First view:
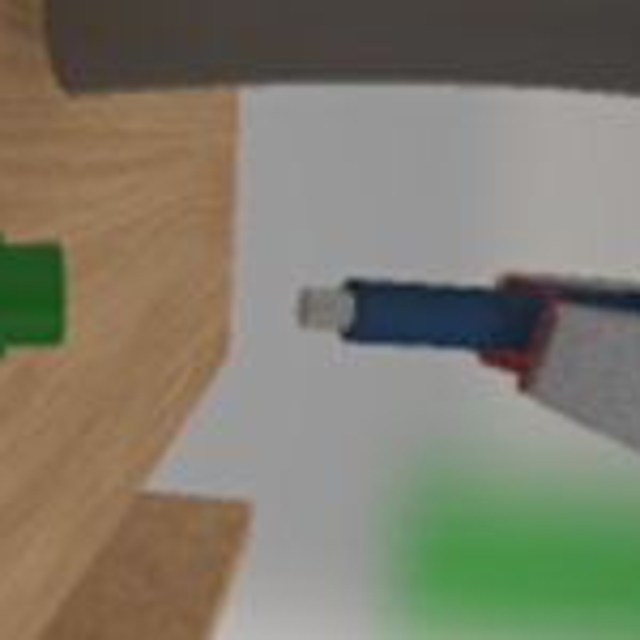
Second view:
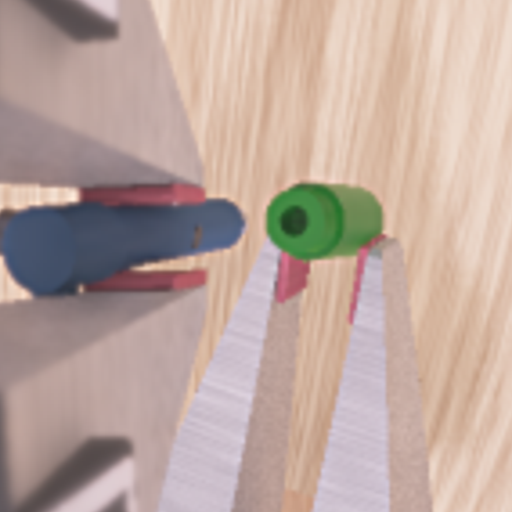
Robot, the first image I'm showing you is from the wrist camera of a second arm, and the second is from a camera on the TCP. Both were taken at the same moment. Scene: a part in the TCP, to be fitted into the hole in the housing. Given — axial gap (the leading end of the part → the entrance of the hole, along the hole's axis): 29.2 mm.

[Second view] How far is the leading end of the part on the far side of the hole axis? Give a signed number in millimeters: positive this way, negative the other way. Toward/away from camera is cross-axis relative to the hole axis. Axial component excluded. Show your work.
The second view: leading end at [234, 221], hole at [294, 221]
The first view: leading end at [302, 307], hole at [59, 294]
Let g be the gap along the axis, d the offset away from the second view's camera, and s the offset downward in the second view
s ≈ 0.0 mm
In the second view it looks 9.3 mm out along the axis: 0.39 g + 0.92 d = 9.3
In the first view it looks 28.9 mm out along the axis: 0.99 g + 0.03 d + 0.12 s = 28.9
Solving: g = 29.3 mm, d = -2.3 mm
Answer: -2.3

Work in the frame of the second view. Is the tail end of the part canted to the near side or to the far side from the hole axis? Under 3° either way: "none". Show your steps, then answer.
Leading end at [234, 221]
50 mm back along its center line: [67, 245]
If it were straight, that would be at [41, 223]
The difference has a component of 24.5 px to the near side
At about 7.03 px/mm, that's 24.5 / 7.03 = 3.5 mm
Its tail end leans asin(3.5 / 50) = 4° that way, so its leading end points to the far side
Answer: Near side
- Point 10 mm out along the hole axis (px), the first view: [145, 292]
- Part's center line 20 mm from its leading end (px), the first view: [456, 317]
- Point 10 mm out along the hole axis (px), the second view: [271, 221]
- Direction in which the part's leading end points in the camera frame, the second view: [0.38, -0.08, 0.92]
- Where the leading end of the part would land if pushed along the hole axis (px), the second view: [305, 221]
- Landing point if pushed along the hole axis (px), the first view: [59, 313]

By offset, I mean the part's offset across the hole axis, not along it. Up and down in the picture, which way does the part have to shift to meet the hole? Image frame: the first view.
Up
